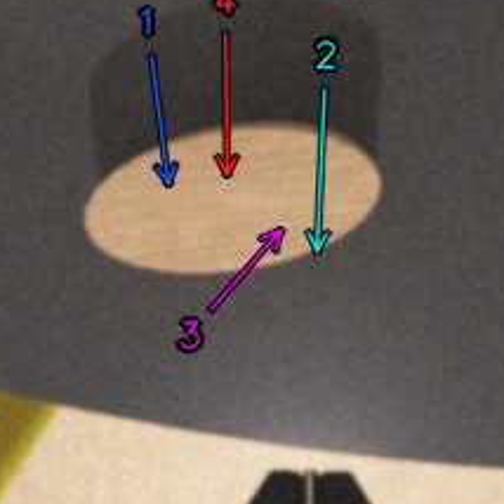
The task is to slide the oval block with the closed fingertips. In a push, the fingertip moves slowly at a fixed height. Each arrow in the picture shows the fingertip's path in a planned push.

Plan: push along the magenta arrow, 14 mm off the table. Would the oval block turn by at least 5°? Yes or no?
Yes
